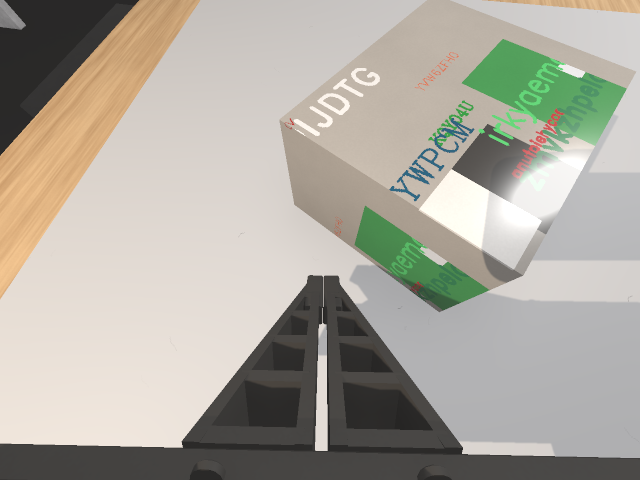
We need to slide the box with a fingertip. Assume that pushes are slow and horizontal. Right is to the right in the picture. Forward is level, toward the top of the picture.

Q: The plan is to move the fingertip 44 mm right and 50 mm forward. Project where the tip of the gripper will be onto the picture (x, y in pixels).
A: (405, 190)

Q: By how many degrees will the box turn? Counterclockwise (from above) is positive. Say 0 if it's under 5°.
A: 0
